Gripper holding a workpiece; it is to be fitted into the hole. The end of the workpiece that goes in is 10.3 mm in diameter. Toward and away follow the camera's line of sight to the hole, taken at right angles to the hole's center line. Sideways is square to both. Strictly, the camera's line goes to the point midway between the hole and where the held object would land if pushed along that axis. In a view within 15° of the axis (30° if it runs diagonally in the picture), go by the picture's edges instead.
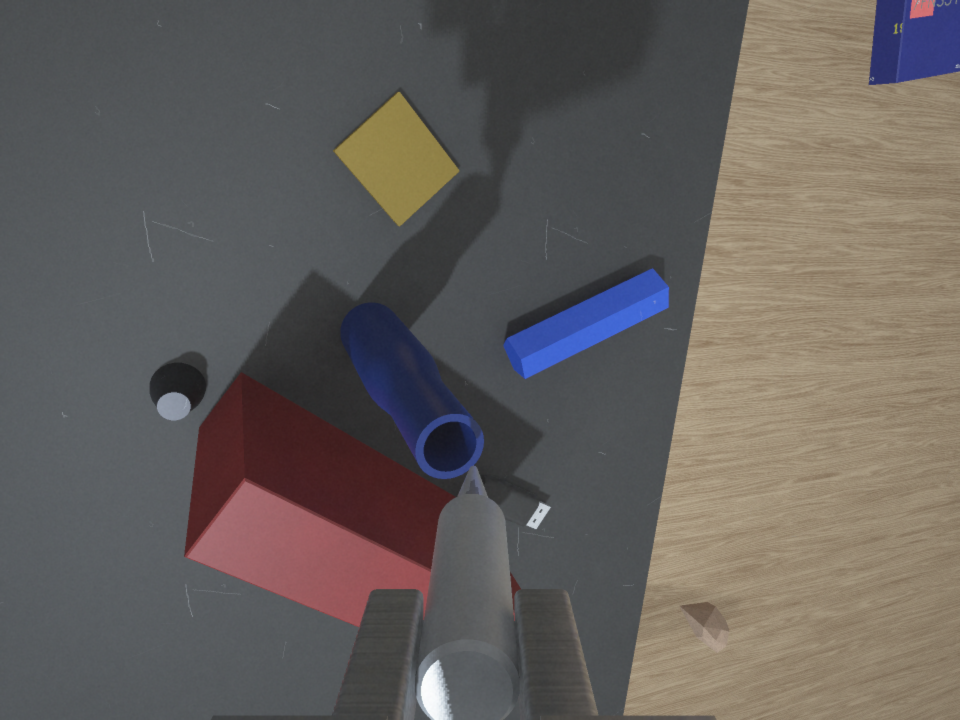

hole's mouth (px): [450, 446]
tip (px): [473, 469]
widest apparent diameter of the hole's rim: 56 px
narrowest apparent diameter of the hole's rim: 47 px
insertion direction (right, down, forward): [-0.35, -0.32, 0.88]
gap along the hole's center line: 9.4 mm
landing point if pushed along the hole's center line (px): [461, 453]
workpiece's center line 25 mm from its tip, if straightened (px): [511, 522]
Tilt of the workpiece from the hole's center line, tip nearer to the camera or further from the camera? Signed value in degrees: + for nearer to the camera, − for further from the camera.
-18
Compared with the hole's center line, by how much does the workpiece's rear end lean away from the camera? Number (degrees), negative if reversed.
-18
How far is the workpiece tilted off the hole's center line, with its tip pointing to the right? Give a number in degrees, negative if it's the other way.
+13
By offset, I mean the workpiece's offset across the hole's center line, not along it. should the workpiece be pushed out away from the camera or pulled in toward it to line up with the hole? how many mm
pulled in toward the camera, 3.8 mm
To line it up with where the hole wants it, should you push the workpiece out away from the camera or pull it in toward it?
Pull in
